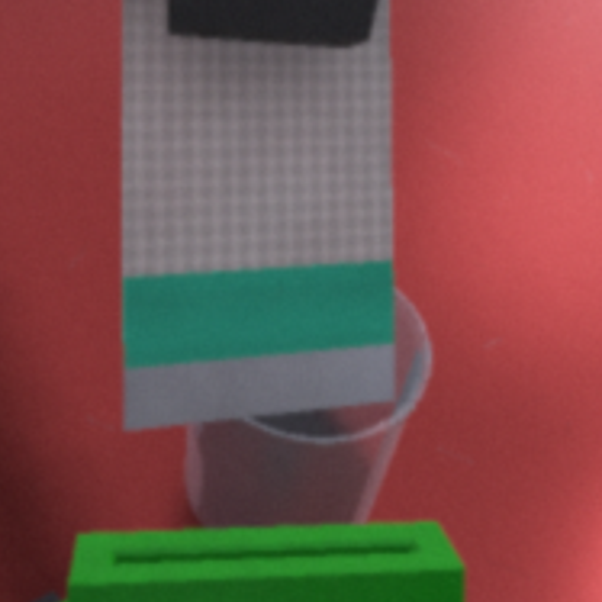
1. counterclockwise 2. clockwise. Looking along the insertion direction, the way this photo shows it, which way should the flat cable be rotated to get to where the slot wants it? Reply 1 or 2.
2
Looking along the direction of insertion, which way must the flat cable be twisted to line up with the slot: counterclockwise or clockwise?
clockwise
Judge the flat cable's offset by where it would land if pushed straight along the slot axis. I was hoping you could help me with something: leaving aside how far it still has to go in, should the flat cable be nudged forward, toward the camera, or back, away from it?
forward
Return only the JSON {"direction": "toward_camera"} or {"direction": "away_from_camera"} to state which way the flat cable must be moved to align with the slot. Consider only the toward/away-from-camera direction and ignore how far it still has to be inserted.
{"direction": "toward_camera"}
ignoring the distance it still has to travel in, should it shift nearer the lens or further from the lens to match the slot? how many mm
nearer the lens, 2 mm
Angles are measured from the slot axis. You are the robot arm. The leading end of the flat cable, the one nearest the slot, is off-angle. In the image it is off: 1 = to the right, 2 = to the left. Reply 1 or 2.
1
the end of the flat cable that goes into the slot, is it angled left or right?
right
